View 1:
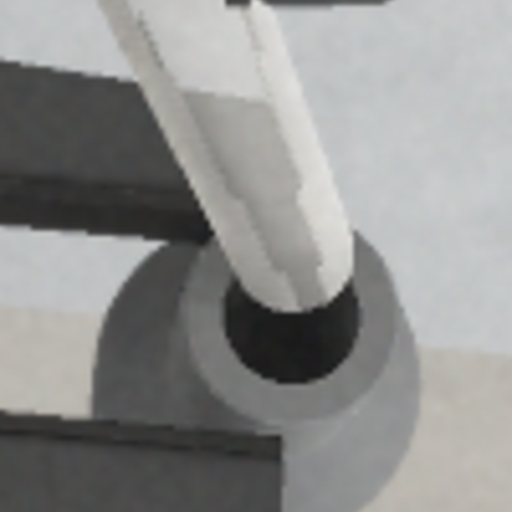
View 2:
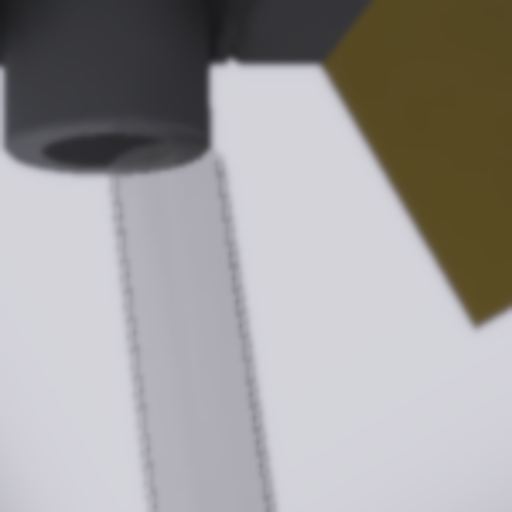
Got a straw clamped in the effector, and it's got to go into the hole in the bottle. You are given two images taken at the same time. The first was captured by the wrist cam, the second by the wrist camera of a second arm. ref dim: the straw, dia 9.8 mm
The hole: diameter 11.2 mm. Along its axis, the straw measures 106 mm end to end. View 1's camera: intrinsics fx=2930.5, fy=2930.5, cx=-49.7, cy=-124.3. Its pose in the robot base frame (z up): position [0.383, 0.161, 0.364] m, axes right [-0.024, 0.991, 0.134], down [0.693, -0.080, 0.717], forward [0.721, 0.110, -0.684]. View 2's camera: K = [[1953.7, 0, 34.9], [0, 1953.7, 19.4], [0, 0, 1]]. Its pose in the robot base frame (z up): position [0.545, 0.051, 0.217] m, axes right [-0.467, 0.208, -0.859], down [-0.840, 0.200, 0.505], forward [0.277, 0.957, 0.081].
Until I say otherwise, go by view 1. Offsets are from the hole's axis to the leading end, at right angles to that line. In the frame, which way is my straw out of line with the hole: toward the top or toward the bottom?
top

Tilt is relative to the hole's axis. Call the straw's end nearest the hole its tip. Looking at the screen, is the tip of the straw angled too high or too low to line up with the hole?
Too low

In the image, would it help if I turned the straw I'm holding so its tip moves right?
No

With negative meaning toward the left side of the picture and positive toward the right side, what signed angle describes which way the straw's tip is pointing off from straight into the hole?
+10°

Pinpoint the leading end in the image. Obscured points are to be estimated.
[293, 252]

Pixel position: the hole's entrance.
[291, 315]

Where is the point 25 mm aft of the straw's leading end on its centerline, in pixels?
[255, 165]

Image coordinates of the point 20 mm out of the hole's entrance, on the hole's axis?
[311, 277]

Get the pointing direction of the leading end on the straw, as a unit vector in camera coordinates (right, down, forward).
[0.22, 0.37, 0.90]

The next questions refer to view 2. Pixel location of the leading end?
[166, 167]

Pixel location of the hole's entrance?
[107, 151]

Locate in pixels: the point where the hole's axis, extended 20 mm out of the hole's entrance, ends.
[112, 390]

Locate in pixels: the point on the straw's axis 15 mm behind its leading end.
[188, 337]

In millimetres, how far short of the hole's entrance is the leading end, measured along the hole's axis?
1.5 mm

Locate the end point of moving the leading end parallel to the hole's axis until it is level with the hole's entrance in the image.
[165, 150]

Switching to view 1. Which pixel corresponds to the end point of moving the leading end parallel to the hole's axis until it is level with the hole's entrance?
[292, 255]
